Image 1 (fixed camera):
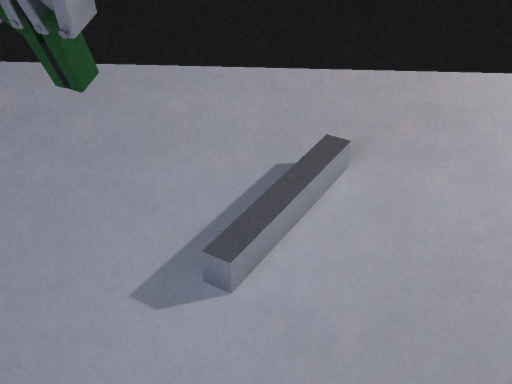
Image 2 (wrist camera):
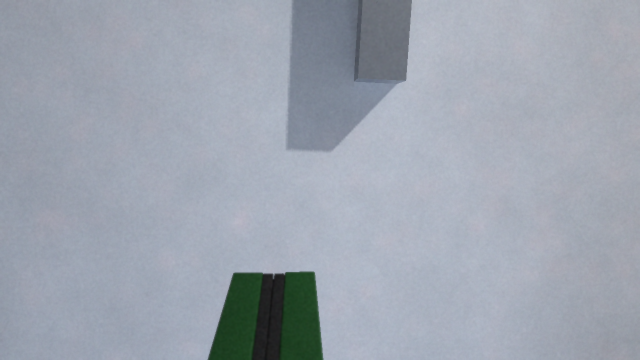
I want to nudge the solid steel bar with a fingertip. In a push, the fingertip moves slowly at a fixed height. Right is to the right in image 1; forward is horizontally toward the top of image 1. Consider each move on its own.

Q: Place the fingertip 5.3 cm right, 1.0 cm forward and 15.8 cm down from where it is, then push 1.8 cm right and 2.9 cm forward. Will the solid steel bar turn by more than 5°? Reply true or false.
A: false

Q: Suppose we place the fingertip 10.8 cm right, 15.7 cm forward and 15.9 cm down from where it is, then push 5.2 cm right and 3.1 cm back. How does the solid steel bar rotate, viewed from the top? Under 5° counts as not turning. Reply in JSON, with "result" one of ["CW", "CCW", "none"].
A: {"result": "CW"}

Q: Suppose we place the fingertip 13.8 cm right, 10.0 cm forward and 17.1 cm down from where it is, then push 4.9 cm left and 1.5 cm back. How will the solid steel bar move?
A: It slides, and turns clockwise by about 15° (seen from above).

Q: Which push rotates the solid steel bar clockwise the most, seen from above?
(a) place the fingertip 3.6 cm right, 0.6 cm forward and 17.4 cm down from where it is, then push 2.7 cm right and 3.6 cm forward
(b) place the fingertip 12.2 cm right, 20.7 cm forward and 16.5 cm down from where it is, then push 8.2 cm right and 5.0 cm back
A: (b)

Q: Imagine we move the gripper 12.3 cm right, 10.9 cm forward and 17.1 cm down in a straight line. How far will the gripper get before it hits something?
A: About 20.4 cm
